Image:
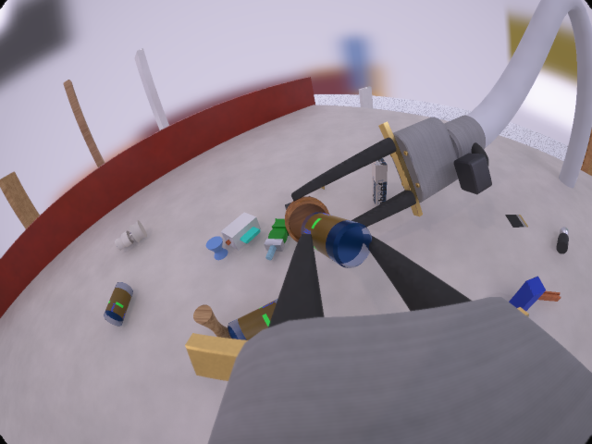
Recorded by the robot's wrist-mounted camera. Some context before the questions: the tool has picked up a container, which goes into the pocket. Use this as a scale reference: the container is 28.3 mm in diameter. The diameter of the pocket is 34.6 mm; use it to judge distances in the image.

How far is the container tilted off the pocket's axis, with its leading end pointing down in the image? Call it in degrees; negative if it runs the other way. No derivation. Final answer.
3
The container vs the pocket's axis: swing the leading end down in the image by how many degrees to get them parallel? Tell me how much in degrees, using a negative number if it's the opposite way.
-3
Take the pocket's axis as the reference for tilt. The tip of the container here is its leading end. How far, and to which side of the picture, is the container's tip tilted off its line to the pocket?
17° to the left
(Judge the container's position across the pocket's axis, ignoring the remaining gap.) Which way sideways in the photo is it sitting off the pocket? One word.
right
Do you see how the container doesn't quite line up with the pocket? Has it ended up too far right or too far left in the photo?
It's ended up too far right.
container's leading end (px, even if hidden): (316,229)
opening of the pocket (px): (308,223)
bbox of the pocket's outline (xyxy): [288, 203, 328, 242]
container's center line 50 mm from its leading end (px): (348,243)
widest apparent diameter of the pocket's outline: 40 px
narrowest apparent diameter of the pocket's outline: 39 px
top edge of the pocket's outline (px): (309,203)
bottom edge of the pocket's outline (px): (308,242)
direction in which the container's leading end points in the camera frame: [-0.32, -0.16, 0.93]
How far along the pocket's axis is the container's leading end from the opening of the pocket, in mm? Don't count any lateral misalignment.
Unclear when looking along the axis: roughly 0 to 20 mm. A look from the side would help.
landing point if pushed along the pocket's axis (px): (314,225)
